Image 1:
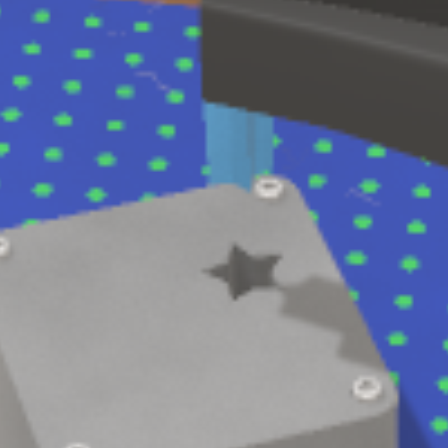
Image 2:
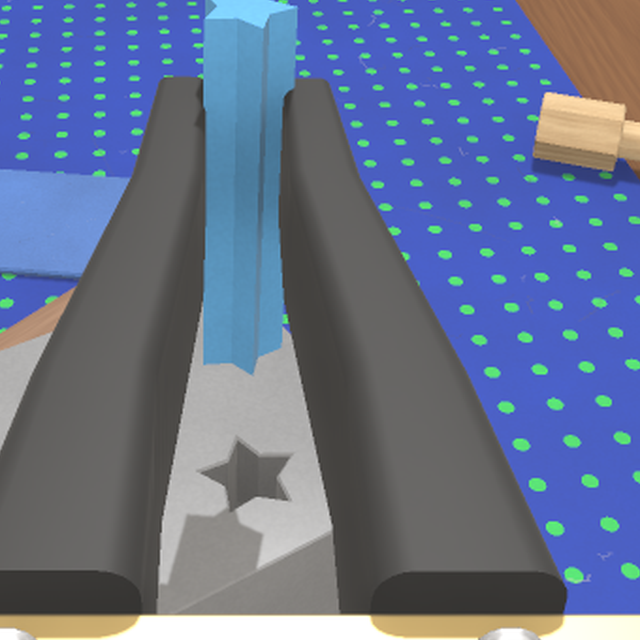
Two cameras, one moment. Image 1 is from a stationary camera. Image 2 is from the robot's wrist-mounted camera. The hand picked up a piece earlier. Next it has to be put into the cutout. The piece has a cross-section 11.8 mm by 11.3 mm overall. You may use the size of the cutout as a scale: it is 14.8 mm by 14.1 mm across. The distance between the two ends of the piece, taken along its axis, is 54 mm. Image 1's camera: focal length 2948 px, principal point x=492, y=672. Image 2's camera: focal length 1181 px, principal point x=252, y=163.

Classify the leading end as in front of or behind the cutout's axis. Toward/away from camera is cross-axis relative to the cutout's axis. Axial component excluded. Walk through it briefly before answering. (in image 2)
Image 2: leading end at x=238, y=347, cutout at x=249, y=474
Image 1: leading end at x=236, y=169, cutout at x=246, y=271
Let g be the gap along the axis, d the offset away from image 2's camera, and s the offset to the right in image 2
s ≈ -2.1 mm
In image 2 it looks 17.6 mm out along the axis: 0.68 g + 0.74 d + 0.01 s = 17.6
In image 1 it looks -1.3 mm across the axis (right is positive): -0.96 d + 0.28 s = -1.3
Solving: g = 25.1 mm, d = 0.7 mm
So: Behind

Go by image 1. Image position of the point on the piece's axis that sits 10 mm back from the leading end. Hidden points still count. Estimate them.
x=235, y=124

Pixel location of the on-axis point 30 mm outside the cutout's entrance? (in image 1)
x=243, y=141

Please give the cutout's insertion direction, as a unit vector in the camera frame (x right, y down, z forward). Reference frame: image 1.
[-0.05, 0.64, 0.77]

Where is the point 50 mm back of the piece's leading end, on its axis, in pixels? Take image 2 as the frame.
x=245, y=37

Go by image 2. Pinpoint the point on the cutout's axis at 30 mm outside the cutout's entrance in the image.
x=253, y=326

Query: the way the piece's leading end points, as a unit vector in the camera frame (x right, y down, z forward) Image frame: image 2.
[-0.02, 0.84, 0.54]

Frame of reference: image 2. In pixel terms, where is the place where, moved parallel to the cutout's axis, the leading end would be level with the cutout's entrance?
x=236, y=470

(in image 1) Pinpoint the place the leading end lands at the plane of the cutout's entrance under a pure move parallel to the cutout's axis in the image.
x=239, y=277

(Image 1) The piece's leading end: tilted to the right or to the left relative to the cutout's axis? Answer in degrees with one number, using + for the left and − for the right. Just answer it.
0

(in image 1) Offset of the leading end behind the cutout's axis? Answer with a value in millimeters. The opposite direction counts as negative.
-1.8

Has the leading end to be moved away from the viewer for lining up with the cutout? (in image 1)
Yes
